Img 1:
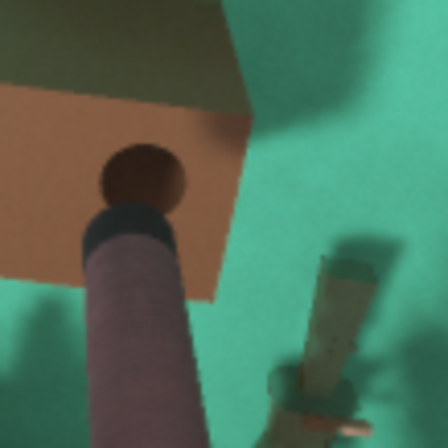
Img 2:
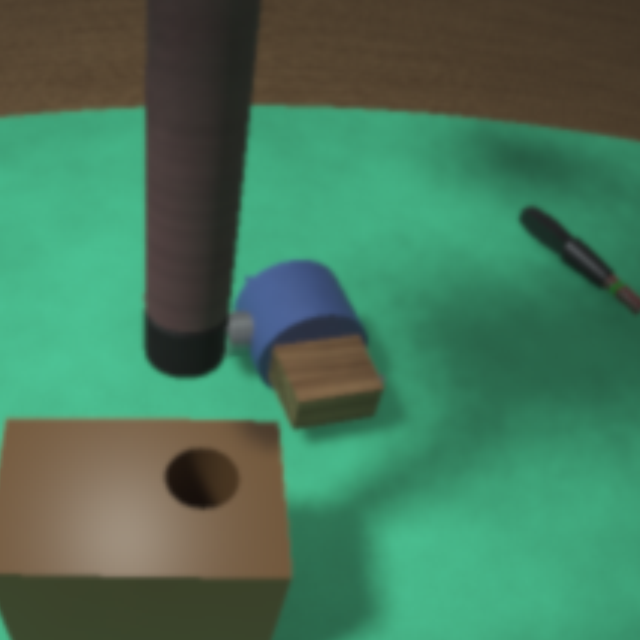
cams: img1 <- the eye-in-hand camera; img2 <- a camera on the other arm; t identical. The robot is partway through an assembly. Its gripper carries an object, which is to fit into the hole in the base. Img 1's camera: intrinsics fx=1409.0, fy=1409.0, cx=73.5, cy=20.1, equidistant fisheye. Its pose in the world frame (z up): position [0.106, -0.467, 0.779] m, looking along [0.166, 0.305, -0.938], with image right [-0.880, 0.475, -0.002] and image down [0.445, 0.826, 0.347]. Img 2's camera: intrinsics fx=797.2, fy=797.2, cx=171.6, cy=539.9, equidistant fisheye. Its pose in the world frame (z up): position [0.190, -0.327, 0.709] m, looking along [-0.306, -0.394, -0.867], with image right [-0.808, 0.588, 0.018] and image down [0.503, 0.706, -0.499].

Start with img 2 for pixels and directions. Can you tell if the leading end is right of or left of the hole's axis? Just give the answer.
left
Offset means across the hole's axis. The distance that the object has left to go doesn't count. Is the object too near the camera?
No
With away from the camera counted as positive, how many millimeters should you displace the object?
-3.9 mm
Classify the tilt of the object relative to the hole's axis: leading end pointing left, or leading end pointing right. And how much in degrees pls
0°
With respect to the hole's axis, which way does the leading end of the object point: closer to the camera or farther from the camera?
closer
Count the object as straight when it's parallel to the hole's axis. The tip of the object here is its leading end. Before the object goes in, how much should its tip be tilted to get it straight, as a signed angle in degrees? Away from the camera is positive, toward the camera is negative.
+3°
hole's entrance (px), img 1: x=143, y=183
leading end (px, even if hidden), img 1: x=128, y=240
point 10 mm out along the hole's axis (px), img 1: x=146, y=217
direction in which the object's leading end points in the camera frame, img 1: [-0.01, -0.31, 0.95]
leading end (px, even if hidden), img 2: x=184, y=355
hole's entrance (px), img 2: x=202, y=477
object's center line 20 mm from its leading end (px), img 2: x=190, y=241
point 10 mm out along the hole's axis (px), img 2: x=205, y=440
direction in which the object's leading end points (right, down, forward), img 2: [-0.03, 0.54, 0.84]
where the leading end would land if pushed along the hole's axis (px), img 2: x=180, y=456
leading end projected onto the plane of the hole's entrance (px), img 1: x=122, y=153
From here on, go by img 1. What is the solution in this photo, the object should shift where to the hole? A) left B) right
B
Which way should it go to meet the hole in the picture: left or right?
Right
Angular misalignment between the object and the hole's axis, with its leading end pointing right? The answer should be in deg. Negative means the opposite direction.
-1
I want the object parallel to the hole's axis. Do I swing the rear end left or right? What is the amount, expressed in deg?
1° left
